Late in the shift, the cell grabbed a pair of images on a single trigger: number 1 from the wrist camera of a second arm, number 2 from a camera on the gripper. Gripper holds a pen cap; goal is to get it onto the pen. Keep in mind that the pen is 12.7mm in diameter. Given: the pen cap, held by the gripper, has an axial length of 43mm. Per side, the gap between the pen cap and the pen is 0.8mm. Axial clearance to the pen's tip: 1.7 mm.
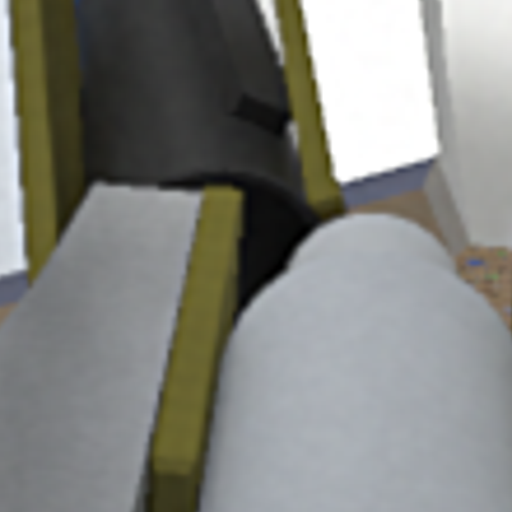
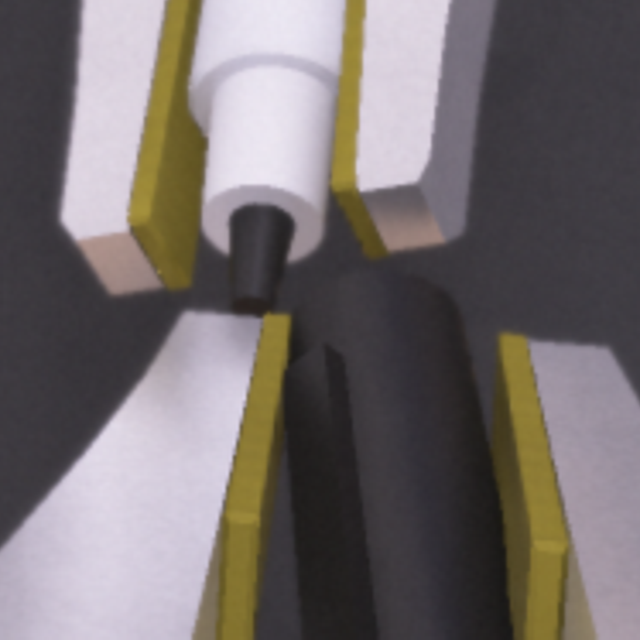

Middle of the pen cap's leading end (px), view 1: x=219, y=279
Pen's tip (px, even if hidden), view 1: x=374, y=247
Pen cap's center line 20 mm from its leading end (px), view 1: x=188, y=155
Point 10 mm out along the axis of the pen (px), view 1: x=374, y=196
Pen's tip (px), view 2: x=252, y=309
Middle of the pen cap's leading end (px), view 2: x=373, y=335
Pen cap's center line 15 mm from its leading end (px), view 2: x=394, y=475
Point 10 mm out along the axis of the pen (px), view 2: x=240, y=408
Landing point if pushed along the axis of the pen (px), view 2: x=374, y=318
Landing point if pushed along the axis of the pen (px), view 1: x=217, y=288
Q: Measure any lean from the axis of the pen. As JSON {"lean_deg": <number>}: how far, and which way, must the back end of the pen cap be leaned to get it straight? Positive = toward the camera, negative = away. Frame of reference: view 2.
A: {"lean_deg": -8}
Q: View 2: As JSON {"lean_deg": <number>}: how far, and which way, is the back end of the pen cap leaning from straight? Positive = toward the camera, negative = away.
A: {"lean_deg": 8}
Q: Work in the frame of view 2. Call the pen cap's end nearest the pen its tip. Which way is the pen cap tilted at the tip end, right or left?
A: Left
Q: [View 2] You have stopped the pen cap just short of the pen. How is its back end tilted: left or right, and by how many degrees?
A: Right, 8°
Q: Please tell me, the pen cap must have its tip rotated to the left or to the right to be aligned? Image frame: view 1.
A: To the left.
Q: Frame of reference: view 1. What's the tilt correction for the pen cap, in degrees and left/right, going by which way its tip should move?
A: 11° left
